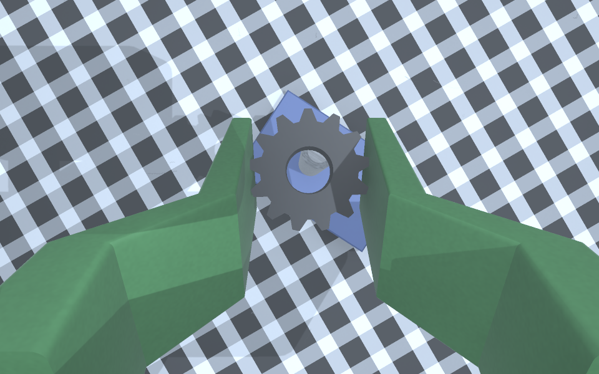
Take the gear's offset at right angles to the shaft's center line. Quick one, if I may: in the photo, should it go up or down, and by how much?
Up, 6.1 mm

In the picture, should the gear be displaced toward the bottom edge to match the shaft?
No

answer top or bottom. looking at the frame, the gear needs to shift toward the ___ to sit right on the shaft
top

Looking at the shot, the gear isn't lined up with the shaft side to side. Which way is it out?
Left
